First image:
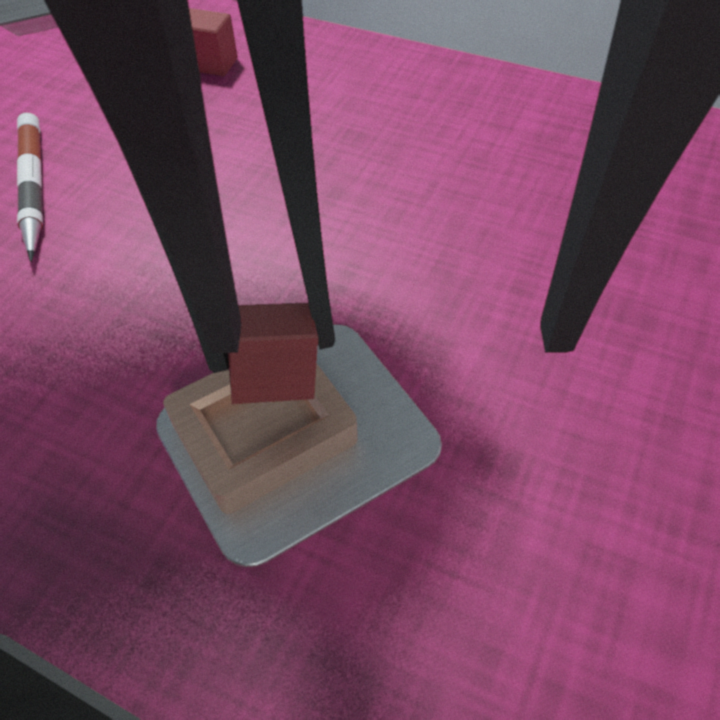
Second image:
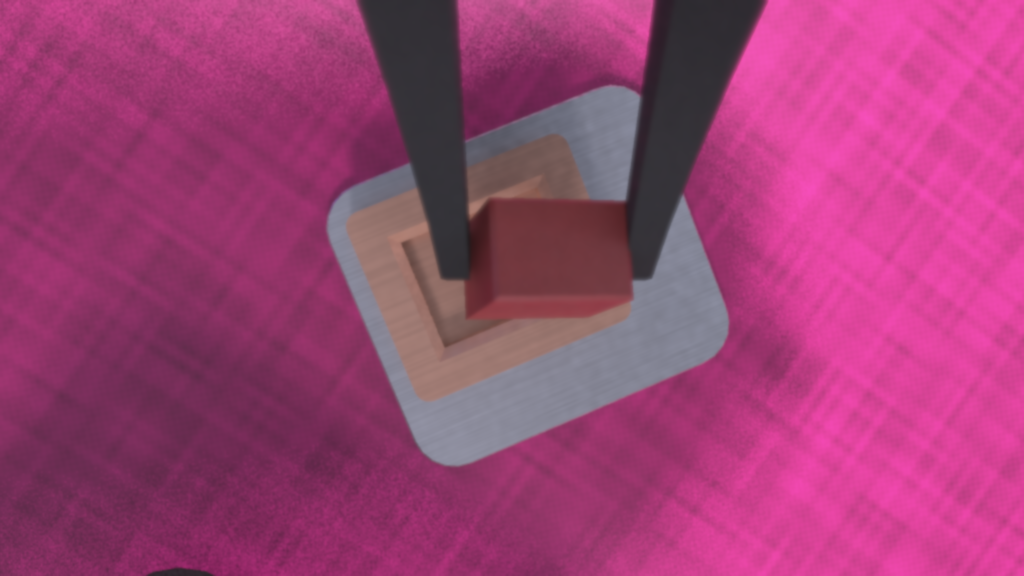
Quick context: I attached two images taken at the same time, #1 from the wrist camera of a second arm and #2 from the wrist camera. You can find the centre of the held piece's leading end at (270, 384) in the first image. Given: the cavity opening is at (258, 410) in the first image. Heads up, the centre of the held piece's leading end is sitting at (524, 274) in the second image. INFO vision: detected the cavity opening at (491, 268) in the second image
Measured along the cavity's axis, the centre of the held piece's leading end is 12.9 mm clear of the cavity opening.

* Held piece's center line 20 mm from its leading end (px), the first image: (271, 328)
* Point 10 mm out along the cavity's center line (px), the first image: (254, 391)
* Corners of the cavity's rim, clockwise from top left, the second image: (400, 242), (538, 186), (580, 292), (444, 349)
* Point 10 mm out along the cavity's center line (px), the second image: (495, 270)
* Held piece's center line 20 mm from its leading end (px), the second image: (557, 252)
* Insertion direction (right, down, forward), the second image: [-0.10, -0.07, 0.99]
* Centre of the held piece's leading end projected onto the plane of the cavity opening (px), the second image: (516, 271)
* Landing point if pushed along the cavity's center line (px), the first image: (275, 409)

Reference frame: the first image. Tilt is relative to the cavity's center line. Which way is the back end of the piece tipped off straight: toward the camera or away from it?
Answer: The back end is tipped away from the camera.

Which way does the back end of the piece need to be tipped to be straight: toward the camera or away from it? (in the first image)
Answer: The back end needs to be tipped toward the camera.

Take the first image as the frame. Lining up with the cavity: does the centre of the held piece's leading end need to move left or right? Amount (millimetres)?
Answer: Left, 5.0 mm

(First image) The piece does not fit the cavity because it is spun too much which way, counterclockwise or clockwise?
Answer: clockwise

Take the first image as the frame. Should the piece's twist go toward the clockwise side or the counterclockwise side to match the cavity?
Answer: counterclockwise
